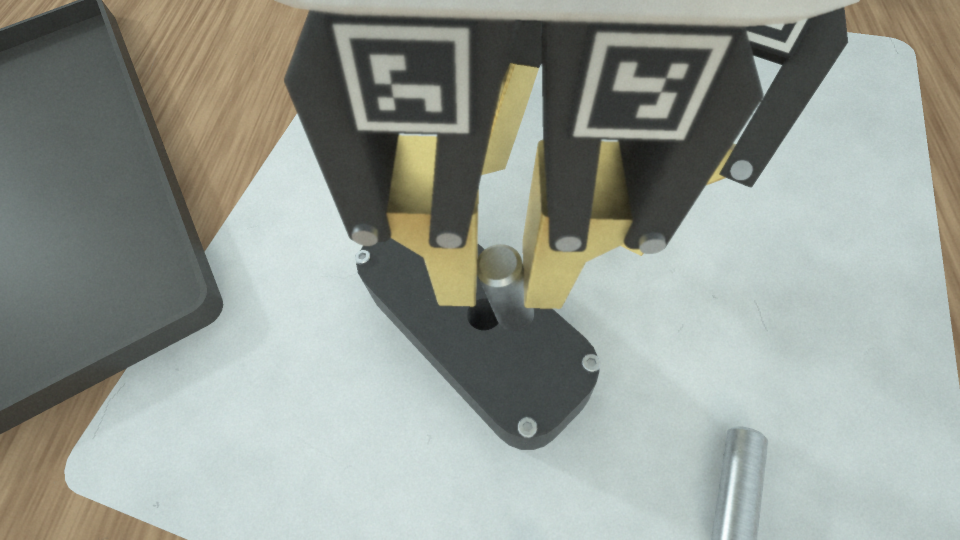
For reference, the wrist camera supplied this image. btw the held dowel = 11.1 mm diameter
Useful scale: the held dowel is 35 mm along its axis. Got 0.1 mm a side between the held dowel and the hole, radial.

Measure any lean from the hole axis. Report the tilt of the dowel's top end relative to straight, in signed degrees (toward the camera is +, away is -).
+4°
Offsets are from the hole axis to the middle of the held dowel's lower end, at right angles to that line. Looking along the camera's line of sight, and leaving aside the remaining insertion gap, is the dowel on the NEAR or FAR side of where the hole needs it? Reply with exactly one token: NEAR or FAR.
NEAR
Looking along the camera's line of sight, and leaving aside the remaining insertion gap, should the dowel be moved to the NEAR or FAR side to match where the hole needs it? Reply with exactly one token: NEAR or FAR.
FAR
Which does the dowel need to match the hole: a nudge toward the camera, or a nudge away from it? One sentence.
It needs a nudge away from the camera.
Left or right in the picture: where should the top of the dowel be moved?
Right
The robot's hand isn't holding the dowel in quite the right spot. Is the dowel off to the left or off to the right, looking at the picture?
It's off to the right.
